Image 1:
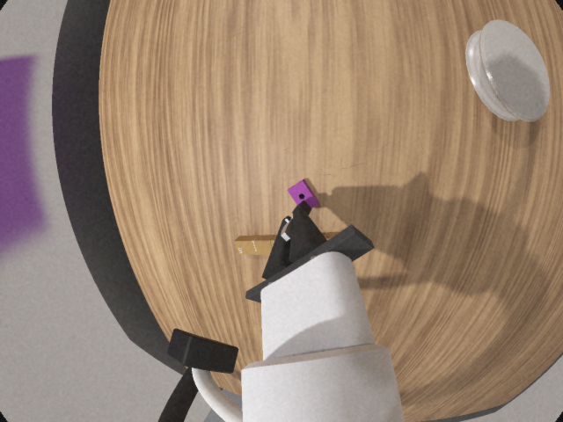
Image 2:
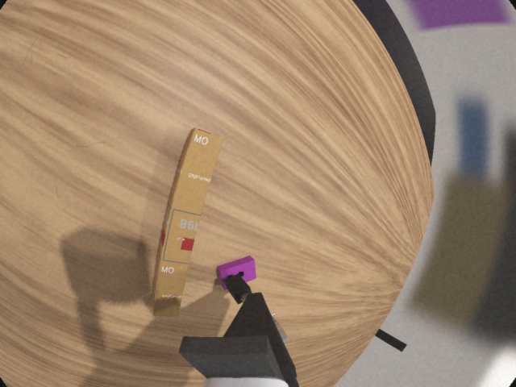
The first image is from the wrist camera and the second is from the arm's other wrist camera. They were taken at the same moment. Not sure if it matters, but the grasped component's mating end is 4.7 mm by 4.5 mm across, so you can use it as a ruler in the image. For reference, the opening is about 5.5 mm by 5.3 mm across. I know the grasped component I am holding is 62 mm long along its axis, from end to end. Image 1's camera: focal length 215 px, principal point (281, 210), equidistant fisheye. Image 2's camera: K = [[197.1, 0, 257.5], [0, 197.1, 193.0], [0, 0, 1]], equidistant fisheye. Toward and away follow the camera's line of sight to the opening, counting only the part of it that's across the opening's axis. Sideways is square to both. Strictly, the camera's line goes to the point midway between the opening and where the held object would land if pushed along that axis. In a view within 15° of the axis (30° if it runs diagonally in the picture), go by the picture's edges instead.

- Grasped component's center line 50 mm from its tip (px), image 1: (290, 228)
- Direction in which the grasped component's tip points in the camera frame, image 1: [0.31, -0.35, 0.88]
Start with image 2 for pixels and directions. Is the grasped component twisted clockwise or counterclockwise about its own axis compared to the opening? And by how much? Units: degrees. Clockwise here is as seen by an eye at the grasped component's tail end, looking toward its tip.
Unclear from this view: somewhere between 6.0° clockwise and 40.0° counterclockwise. A closer look or another angle would help.
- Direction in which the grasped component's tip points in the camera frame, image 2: [-0.49, -0.17, 0.85]
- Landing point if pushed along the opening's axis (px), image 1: (305, 204)
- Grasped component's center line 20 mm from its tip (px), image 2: (242, 293)
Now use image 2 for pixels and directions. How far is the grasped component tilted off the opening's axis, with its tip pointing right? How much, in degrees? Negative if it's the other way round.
0.0
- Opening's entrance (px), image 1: (301, 196)
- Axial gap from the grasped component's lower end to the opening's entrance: 0 mm
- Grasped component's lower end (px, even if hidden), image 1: (305, 205)
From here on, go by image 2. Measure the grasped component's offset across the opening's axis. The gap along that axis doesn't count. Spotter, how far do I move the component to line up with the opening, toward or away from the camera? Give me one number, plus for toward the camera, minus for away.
-4 mm
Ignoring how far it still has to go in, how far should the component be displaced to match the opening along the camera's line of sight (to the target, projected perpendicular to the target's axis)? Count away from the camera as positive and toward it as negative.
+4 mm
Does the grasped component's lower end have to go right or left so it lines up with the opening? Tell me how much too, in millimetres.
Right, 7 mm
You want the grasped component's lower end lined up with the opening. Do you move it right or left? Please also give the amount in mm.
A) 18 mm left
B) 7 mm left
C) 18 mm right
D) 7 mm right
D
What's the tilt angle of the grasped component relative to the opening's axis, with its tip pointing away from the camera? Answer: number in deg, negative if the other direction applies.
0.0
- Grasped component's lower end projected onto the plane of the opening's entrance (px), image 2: (229, 276)
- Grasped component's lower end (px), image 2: (229, 277)
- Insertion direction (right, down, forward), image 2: [-0.49, -0.17, 0.85]
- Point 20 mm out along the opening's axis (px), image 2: (254, 290)
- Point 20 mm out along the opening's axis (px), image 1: (296, 203)
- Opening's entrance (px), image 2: (240, 274)
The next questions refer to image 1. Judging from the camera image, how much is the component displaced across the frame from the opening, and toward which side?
4 mm toward the right
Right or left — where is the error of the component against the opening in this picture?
Right
